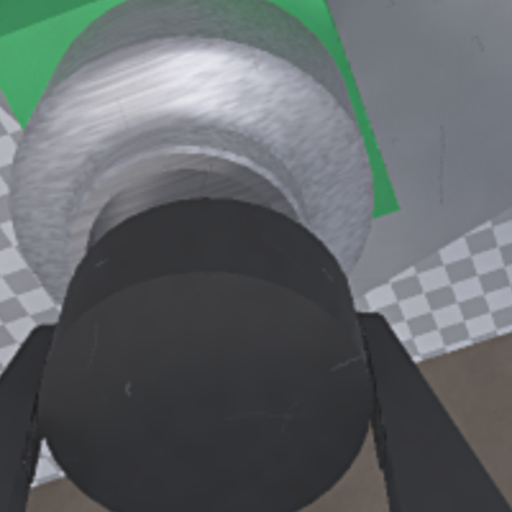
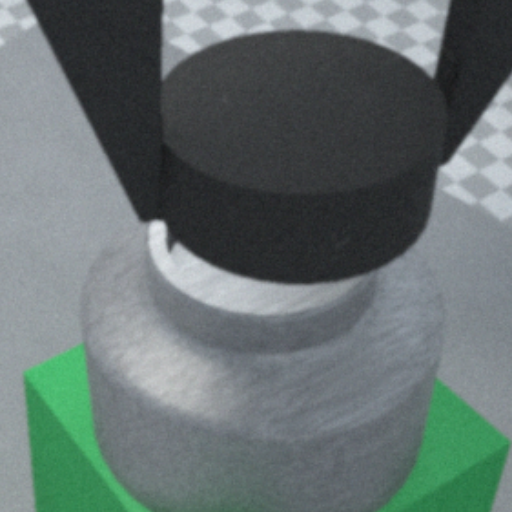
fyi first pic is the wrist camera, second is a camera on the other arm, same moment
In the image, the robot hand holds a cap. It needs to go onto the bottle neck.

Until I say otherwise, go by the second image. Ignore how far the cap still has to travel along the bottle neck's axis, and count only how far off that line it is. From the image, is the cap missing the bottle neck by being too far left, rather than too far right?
No
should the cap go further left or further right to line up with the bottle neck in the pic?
further left
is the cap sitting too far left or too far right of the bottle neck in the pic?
too far right
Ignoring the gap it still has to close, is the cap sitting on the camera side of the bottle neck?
Yes
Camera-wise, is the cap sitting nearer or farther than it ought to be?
nearer
